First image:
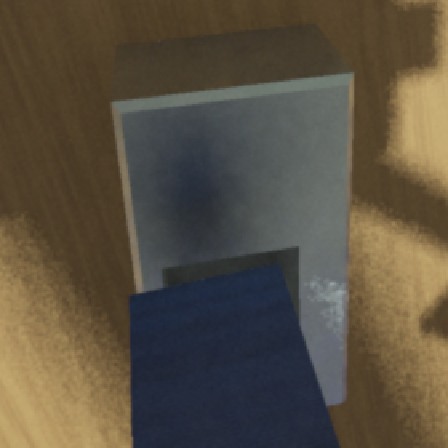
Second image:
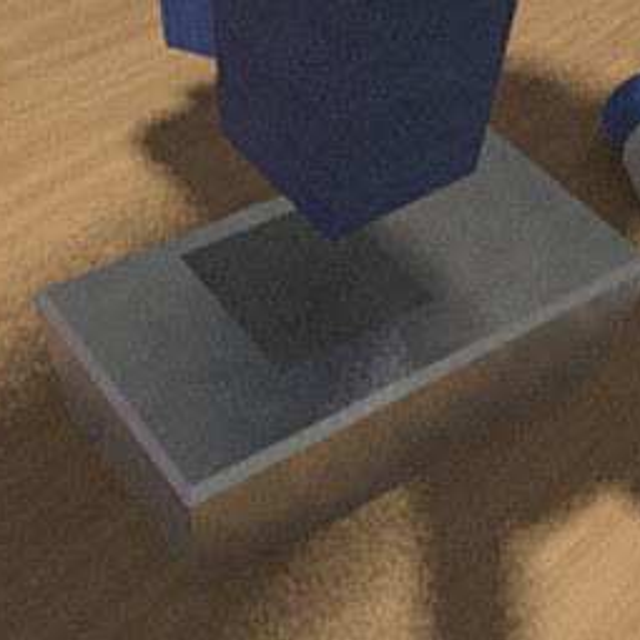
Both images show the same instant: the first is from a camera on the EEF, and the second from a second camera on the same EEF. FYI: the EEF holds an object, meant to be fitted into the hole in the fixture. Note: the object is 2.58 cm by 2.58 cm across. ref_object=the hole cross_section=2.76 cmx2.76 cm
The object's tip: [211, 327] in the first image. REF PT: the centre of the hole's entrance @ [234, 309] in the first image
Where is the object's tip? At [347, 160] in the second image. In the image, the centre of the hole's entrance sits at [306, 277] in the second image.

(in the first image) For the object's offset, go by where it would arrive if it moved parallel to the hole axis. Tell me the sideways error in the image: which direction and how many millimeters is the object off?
Left, 4.8 mm

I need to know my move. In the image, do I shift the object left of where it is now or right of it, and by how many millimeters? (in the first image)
Right of it, 4.8 mm

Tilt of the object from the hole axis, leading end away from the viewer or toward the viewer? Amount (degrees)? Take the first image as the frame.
1° toward

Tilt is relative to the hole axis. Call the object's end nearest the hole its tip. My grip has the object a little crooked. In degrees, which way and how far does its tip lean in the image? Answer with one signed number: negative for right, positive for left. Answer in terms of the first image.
2°

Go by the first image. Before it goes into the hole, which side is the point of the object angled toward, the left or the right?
It's angled toward the left.

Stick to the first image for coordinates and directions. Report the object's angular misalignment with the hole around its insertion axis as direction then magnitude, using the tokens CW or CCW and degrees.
CCW 2

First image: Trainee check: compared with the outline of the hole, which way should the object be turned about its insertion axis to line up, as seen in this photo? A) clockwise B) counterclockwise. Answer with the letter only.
A

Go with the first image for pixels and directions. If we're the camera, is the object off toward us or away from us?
toward us
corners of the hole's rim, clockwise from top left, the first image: [161, 268], [298, 246], [300, 347], [172, 370]
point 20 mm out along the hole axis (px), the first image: [252, 408]
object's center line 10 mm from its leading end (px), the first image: [220, 382]
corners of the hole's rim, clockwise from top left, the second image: [178, 255], [328, 195], [435, 299], [281, 373]
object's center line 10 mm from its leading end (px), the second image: [353, 89]
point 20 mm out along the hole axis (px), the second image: [313, 147]
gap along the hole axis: 11.7 mm
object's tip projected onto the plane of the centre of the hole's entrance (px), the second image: [341, 232]
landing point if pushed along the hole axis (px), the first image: [204, 275]
